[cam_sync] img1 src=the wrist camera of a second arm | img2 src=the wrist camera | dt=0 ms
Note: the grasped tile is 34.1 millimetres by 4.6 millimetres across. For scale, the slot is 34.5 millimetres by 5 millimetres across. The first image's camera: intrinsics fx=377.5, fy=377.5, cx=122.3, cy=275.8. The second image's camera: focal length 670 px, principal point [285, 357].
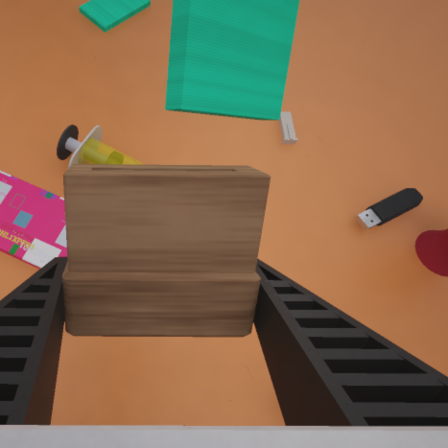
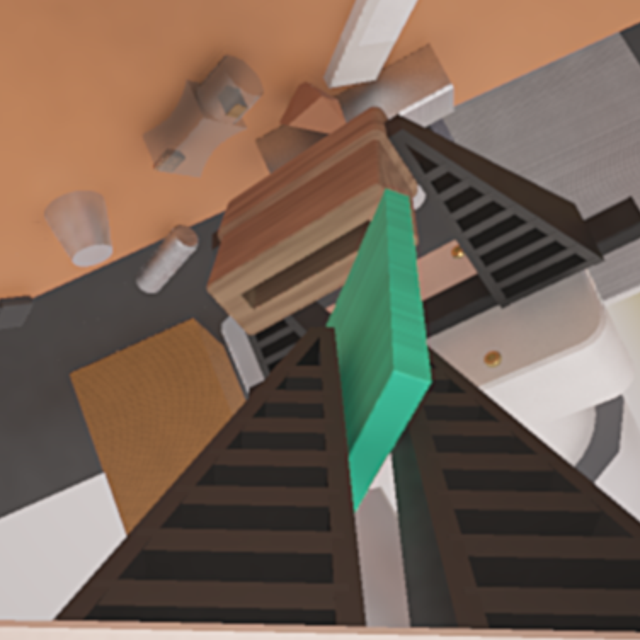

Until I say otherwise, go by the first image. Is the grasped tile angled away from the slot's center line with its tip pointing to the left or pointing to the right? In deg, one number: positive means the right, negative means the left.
-1
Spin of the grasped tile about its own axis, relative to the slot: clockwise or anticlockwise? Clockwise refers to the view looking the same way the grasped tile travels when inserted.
anticlockwise
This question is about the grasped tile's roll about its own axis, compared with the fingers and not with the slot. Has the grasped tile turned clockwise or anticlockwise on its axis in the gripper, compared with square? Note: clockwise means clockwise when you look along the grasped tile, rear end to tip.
clockwise
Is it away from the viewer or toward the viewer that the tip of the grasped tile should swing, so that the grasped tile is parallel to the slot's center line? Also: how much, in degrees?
4° away
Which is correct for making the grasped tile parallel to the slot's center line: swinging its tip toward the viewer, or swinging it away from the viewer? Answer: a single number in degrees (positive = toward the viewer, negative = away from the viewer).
-4
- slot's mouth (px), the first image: [163, 169]
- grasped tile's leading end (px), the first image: [227, 115]
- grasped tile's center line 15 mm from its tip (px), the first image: [237, 39]
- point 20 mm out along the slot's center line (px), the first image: [168, 74]
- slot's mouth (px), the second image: [307, 267]
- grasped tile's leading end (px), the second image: [362, 269]
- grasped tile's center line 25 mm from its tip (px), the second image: [361, 340]
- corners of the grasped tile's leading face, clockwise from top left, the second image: [385, 187], [409, 195], [343, 340], [322, 333]
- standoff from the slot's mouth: 1.2 cm
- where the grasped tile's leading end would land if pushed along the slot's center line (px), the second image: [362, 239]
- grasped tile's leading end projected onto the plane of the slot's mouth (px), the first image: [221, 170]
